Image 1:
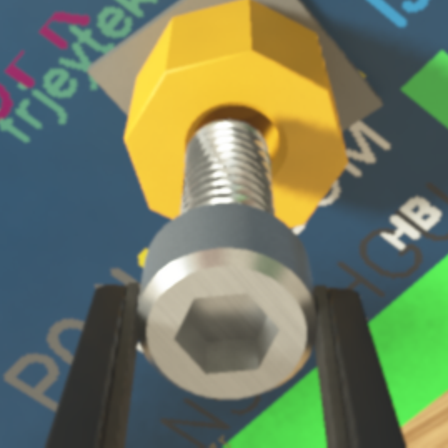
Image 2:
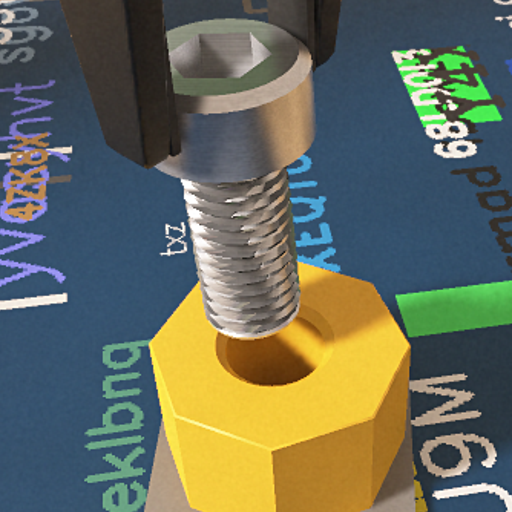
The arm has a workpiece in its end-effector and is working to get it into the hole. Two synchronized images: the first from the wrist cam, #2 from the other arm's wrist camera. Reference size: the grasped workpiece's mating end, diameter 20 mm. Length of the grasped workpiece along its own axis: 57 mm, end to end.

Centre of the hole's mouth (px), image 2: (275, 341)
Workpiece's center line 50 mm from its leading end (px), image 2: (223, 93)
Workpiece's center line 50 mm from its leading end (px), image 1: (226, 304)
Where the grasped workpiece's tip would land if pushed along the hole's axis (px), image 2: (256, 339)
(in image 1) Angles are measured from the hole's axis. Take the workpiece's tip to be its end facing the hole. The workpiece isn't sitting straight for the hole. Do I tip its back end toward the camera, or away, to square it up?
Away
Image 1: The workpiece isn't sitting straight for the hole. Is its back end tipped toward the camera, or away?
Toward
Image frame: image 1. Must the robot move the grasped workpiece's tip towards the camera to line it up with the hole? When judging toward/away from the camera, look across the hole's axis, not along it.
No
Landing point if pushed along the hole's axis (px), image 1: (227, 134)
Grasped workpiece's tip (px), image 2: (253, 308)
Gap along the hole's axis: 9.1 mm
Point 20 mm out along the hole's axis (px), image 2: (270, 271)
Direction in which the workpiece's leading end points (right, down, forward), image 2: [0.02, 0.77, 0.64]
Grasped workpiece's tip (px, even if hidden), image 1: (227, 156)
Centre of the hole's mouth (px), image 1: (236, 147)
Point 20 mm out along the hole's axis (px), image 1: (236, 198)
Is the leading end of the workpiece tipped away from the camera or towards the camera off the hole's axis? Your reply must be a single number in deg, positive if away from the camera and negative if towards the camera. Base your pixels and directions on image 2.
-2
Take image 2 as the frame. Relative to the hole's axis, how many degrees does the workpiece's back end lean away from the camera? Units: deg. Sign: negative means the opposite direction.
2
